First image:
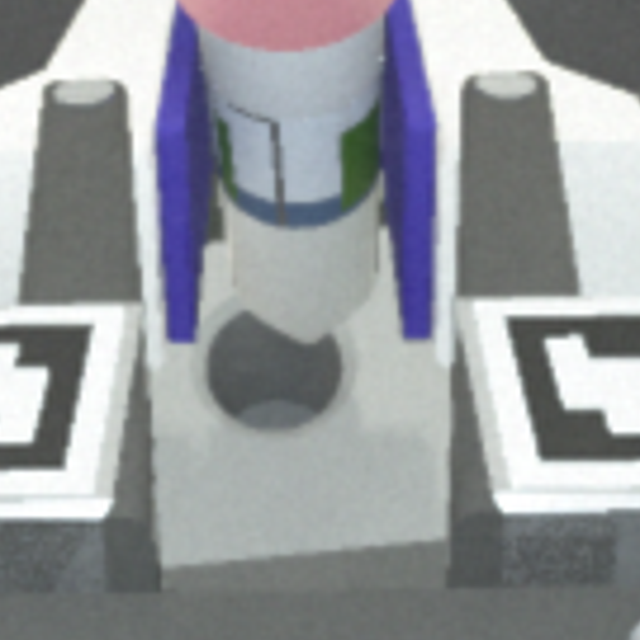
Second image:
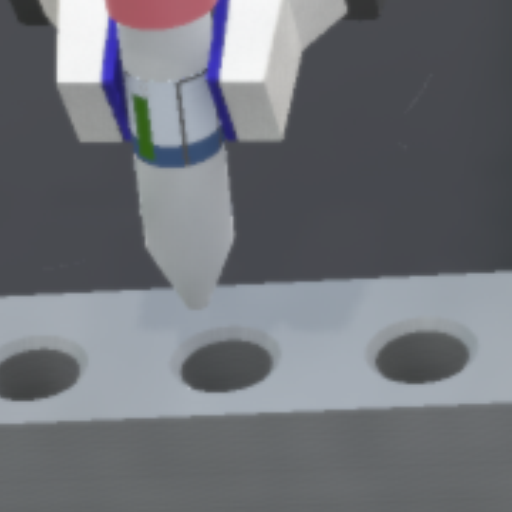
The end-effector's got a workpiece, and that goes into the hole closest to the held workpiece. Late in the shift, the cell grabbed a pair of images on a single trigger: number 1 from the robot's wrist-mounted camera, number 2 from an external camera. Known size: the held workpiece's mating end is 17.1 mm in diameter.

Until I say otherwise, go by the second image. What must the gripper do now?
Shift the workpiece 3.9 mm right and 2.6 mm towards the camera. Then guide it straight in.
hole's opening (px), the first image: (273, 359)
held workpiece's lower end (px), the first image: (307, 327)
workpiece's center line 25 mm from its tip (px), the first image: (301, 220)
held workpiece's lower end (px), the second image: (197, 303)
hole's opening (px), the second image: (225, 359)
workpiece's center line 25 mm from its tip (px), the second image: (184, 196)
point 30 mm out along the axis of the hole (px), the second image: (207, 230)
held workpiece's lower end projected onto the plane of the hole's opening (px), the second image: (204, 354)
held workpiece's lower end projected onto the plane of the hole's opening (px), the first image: (308, 369)
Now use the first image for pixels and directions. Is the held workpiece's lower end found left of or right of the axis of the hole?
right
